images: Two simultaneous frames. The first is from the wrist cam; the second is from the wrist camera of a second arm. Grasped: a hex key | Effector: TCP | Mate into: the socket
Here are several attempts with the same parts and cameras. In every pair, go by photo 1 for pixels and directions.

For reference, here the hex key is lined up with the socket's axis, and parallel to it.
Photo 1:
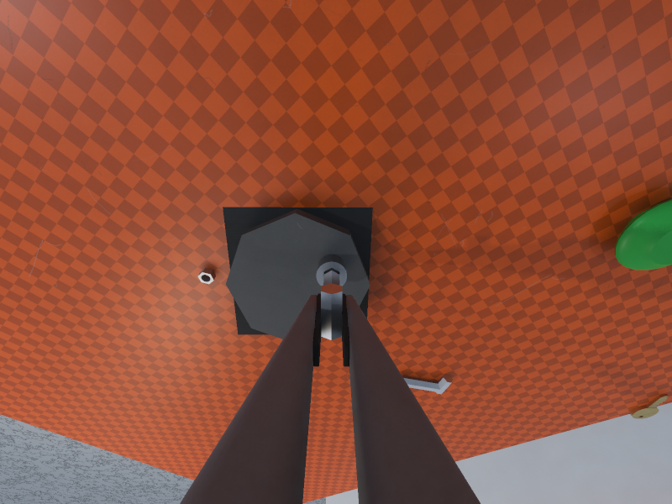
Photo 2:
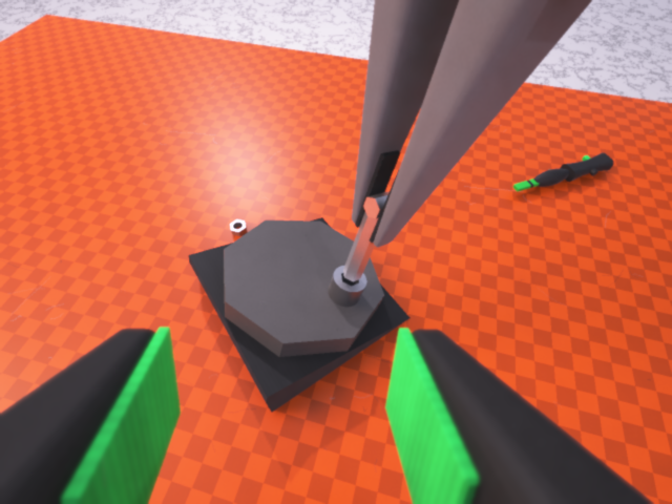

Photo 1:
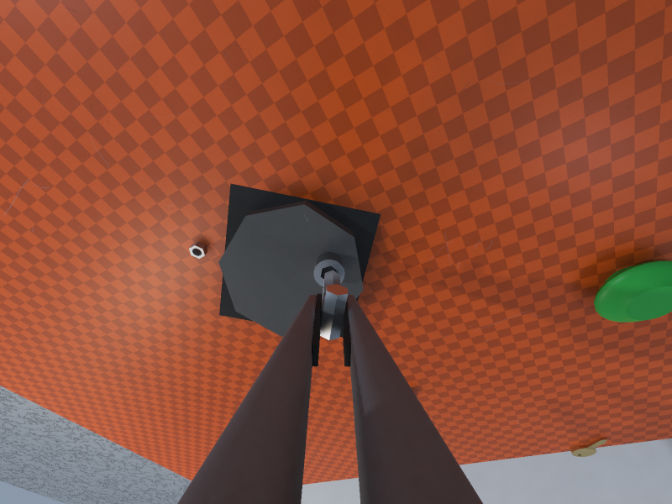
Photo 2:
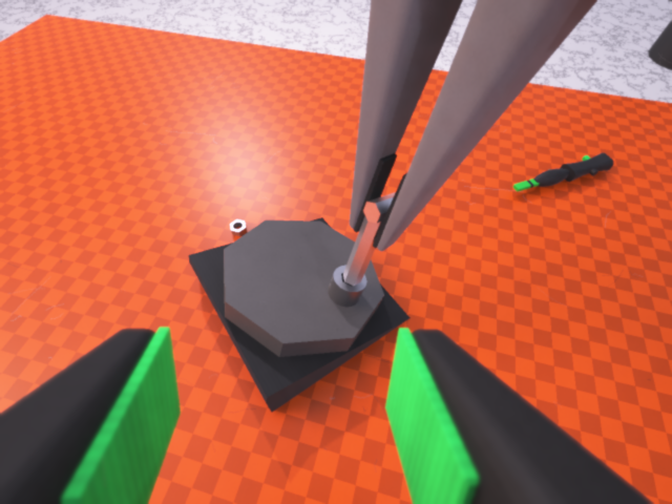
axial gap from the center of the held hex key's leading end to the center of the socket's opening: 2 mm

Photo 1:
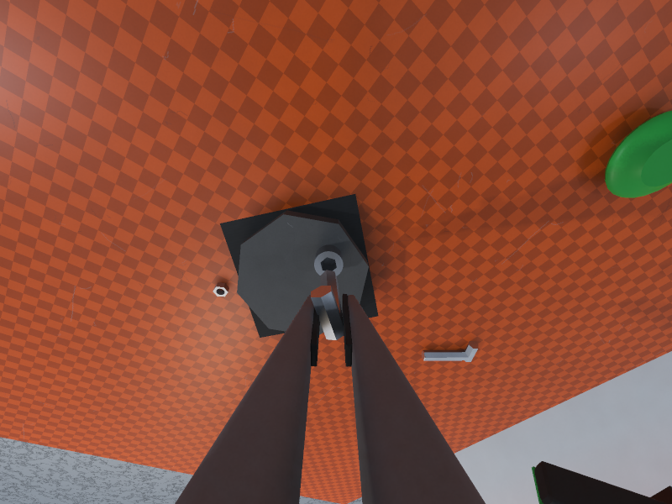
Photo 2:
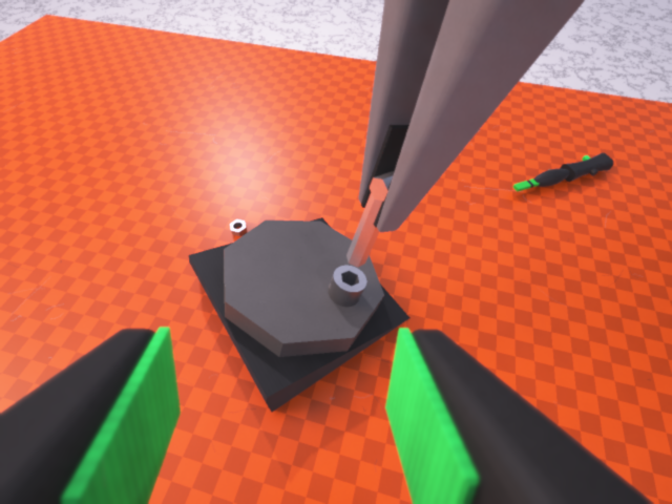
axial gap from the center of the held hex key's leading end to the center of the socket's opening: 14 mm

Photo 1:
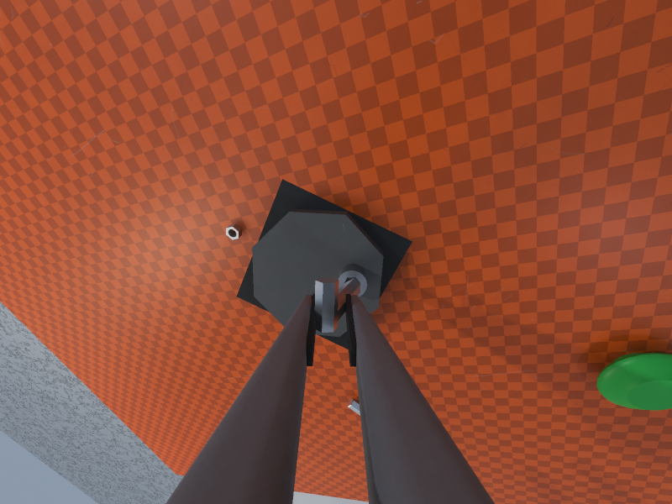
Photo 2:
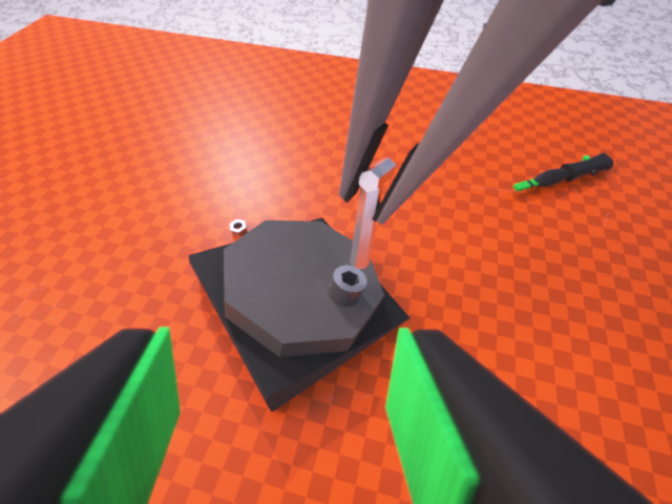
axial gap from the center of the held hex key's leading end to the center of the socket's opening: 9 mm

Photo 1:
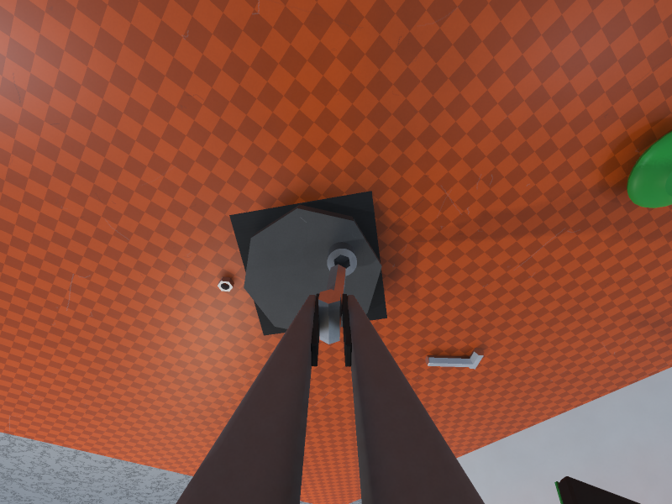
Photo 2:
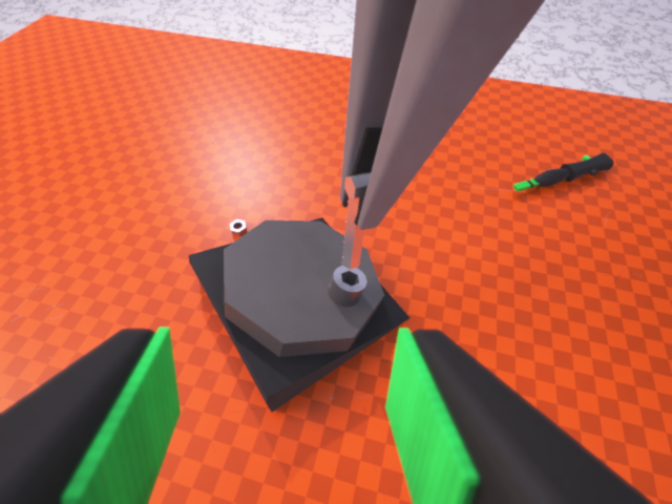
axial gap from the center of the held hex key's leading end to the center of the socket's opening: 9 mm

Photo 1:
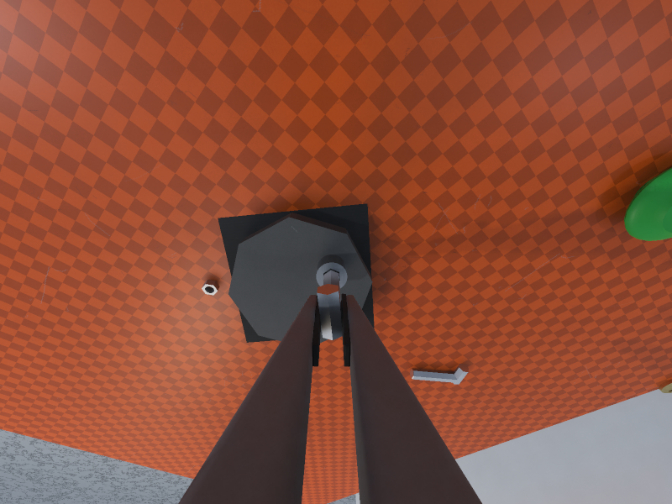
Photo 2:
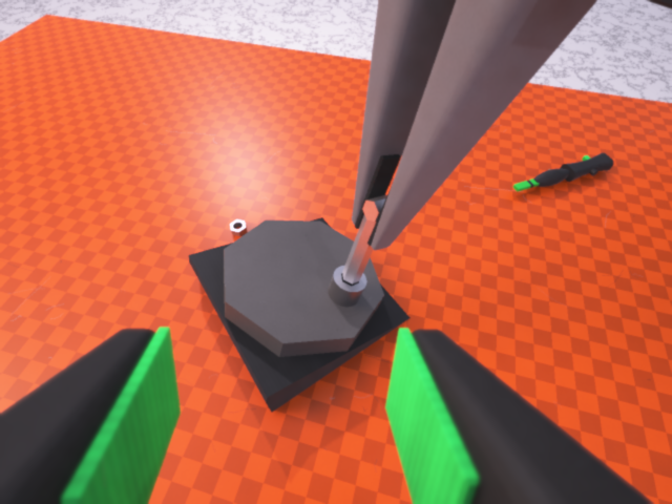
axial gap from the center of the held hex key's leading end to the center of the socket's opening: 1 mm
